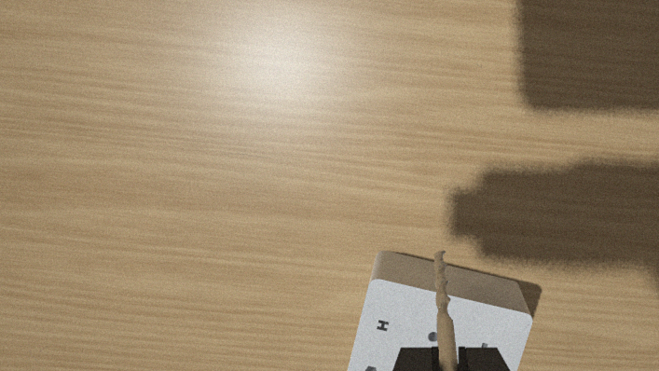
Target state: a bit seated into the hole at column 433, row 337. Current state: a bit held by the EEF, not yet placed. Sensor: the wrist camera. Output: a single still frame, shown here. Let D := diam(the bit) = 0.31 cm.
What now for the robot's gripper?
Move the bit 2.8 mm left and 38.2 mm farther from the camera. Then push it straight in.
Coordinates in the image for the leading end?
(439, 253)
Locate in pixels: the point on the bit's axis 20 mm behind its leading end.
(442, 293)
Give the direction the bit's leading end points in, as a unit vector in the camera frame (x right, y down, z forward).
[0.00, -0.19, 0.98]
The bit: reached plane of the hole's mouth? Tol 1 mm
no
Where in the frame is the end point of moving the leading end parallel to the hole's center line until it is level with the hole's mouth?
(437, 220)
